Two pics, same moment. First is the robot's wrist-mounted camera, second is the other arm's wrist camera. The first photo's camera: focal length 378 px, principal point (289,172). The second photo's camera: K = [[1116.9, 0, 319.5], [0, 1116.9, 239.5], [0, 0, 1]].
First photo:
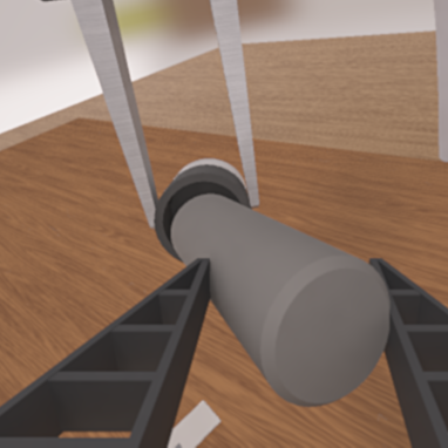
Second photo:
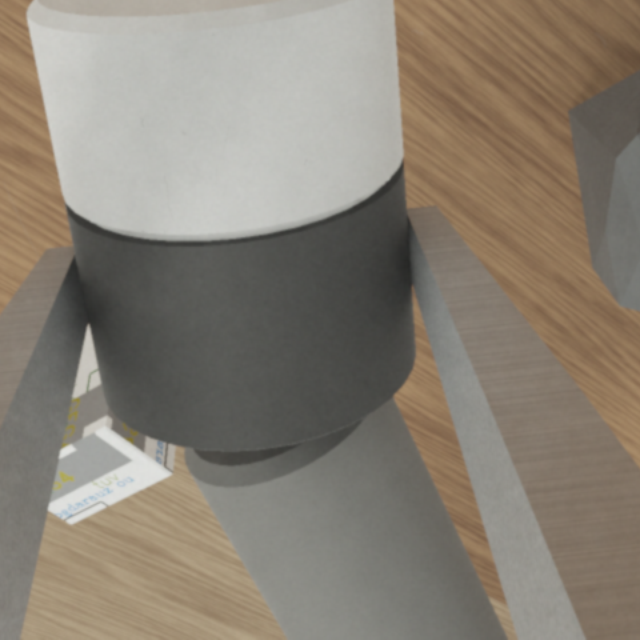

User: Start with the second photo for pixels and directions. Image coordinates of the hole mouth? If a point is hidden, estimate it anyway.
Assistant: (259,360)

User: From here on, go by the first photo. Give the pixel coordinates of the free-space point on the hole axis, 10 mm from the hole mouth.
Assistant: (203,227)

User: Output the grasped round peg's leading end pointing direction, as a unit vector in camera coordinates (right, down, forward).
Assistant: [-0.45, -0.08, 0.89]

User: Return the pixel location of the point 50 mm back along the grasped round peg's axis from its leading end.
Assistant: (249,263)

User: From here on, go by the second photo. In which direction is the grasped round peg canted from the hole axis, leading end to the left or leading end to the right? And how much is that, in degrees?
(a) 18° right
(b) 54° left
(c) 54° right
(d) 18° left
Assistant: d

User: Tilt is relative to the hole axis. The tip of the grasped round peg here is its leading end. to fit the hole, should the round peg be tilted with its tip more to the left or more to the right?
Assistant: right

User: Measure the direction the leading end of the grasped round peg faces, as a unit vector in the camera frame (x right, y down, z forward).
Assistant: [-0.39, -0.83, -0.39]

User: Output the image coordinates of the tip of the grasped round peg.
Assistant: (275,401)

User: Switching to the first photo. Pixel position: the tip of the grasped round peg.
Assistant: (207,229)

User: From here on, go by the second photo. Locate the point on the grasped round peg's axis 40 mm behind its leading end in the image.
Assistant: (380,598)

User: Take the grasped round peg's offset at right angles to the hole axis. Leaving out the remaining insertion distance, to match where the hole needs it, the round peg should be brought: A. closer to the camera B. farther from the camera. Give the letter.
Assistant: A

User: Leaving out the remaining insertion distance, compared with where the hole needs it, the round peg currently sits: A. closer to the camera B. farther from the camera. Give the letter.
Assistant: B

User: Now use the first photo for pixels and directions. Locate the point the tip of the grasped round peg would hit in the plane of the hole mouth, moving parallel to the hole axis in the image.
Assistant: (208,224)

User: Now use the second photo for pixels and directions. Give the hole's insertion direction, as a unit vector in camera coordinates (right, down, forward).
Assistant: [-0.09, -0.91, -0.41]

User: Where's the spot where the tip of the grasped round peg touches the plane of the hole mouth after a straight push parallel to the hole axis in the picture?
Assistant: (269,352)

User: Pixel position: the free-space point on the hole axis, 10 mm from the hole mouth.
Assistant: (267,421)

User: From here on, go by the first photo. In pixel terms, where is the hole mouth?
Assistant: (204,220)
